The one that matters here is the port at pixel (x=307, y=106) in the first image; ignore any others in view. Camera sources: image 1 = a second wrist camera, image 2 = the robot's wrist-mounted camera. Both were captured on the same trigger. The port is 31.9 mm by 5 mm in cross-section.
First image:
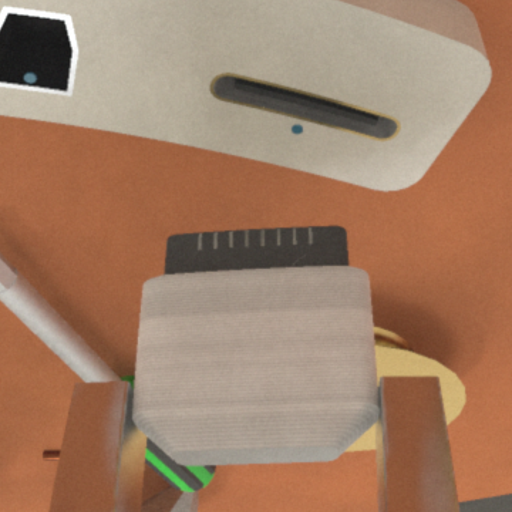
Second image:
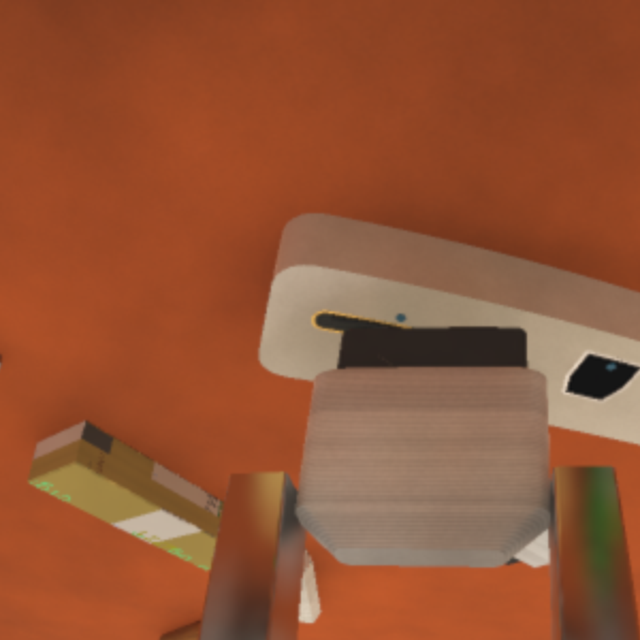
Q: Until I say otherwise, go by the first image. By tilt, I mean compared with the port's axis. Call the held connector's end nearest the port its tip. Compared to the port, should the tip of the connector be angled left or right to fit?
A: Right.
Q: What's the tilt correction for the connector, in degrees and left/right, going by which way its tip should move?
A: 2° right
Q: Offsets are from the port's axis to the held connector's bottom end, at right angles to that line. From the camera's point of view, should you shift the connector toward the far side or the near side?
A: The near side
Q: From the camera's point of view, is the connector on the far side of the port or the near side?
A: The far side
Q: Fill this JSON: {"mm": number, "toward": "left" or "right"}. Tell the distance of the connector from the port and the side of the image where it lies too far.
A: {"mm": 8.3, "toward": "left"}
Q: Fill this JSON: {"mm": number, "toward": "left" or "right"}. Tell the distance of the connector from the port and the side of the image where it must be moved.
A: {"mm": 8.3, "toward": "right"}
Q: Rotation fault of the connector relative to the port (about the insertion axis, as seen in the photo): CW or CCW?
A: CCW
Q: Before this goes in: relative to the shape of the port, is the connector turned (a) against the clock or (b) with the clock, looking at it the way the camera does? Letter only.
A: a
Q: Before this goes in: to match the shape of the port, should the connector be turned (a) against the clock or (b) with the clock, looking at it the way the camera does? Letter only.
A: b
